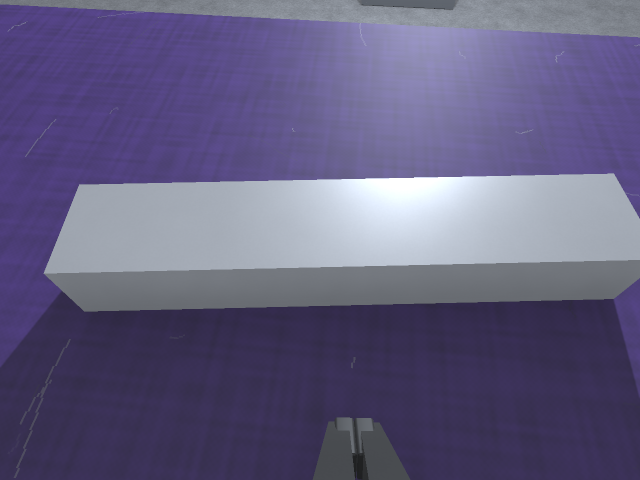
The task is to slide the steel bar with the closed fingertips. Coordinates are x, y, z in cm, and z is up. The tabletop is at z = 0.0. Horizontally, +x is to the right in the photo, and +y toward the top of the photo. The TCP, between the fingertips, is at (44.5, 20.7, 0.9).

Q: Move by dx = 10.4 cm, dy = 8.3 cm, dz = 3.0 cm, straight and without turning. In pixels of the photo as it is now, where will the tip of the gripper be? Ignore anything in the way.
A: (617, 182)

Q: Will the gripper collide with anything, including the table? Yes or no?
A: Yes

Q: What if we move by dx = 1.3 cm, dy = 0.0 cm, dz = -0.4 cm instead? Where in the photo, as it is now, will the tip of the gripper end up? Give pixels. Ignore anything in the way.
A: (391, 431)
